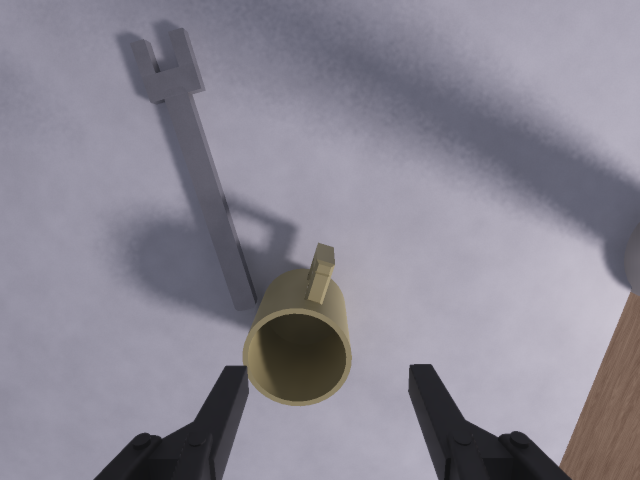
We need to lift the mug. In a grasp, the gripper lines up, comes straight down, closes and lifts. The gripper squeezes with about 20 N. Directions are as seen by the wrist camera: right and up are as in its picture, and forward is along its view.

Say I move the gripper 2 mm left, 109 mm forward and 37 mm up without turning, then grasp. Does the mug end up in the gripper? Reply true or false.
true
